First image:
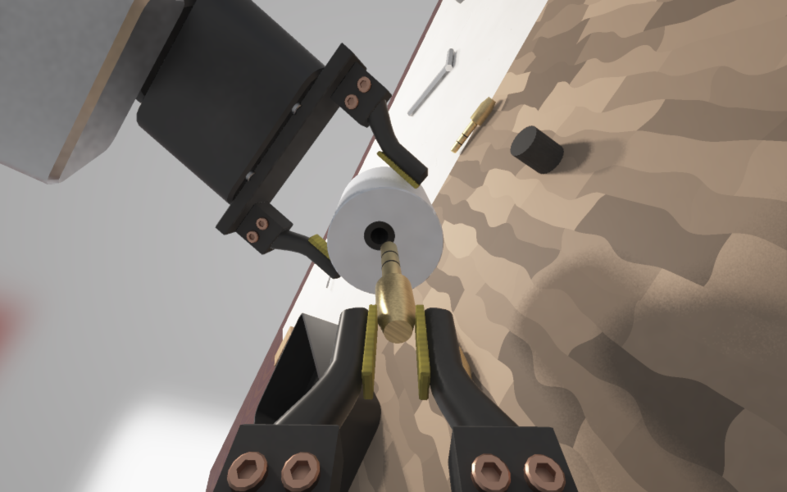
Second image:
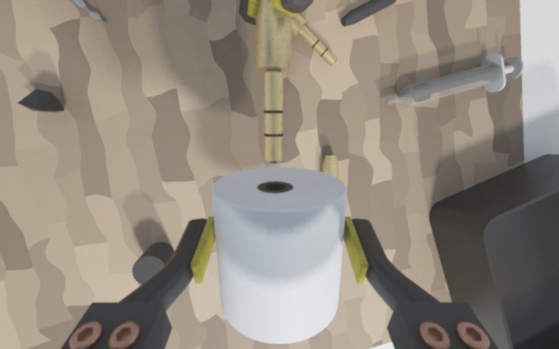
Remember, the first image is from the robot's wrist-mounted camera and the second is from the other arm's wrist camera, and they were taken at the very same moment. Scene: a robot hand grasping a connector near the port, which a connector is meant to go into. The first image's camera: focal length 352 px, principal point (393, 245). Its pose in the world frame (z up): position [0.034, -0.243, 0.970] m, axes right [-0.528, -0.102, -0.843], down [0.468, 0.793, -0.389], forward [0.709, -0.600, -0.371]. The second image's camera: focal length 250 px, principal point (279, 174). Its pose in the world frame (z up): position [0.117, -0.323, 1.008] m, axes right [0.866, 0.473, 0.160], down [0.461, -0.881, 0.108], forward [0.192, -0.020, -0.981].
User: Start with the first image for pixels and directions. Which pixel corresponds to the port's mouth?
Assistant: (379, 236)

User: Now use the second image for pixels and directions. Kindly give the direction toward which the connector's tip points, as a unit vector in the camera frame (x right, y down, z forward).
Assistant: [-0.01, 0.97, 0.24]

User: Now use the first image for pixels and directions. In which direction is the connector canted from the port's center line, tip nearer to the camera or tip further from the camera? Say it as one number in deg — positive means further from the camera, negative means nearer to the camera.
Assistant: -2

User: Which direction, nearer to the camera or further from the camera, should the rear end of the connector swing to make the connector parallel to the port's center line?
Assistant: nearer

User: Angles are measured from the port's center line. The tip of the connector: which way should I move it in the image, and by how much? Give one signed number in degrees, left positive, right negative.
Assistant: -2°

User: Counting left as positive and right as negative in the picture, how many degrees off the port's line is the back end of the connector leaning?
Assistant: -2°

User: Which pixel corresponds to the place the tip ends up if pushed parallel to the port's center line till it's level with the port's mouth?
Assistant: (388, 240)

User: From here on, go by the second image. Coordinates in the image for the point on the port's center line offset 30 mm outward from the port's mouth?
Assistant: (274, 94)

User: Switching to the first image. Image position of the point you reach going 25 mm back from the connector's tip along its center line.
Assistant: (392, 280)

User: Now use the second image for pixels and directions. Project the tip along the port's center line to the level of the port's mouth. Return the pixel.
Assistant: (273, 183)

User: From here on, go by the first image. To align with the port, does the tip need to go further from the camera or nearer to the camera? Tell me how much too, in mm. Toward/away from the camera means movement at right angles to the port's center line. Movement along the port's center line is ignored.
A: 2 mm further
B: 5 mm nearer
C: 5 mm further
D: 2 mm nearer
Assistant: D

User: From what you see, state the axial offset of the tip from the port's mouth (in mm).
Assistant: 8

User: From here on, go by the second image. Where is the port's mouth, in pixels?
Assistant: (275, 186)

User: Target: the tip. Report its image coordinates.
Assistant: (273, 162)

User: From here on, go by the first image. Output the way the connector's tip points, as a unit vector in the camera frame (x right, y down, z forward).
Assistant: [-0.06, -0.40, 0.91]

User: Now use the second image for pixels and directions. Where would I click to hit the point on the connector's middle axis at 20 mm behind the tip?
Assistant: (273, 102)

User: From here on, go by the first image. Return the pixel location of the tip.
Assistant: (388, 248)

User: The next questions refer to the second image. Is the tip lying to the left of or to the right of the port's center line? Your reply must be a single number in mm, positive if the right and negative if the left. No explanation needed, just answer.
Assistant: -1

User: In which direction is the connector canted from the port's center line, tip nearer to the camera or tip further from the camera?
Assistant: nearer

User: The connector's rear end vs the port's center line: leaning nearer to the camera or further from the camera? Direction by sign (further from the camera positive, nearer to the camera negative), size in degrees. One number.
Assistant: 2
